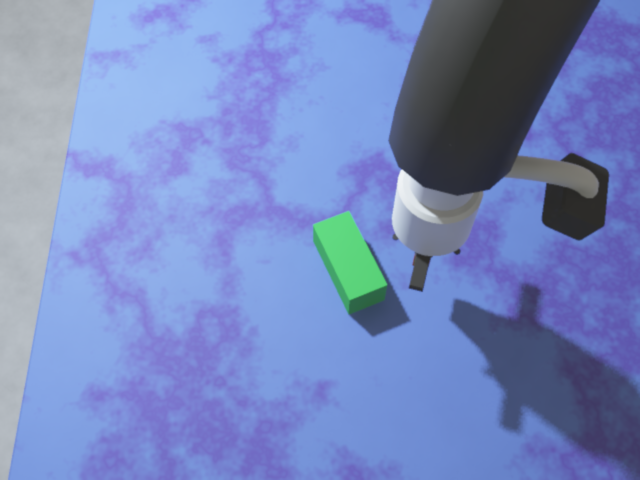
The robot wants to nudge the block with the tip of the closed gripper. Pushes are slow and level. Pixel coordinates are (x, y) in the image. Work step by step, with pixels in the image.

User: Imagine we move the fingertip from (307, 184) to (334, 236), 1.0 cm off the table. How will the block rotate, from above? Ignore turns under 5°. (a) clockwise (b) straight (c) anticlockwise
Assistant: Center of mass: (348, 262)
The line of the push goes through the center of mass.
That leaves almost no lever to turn it.
Answer: b
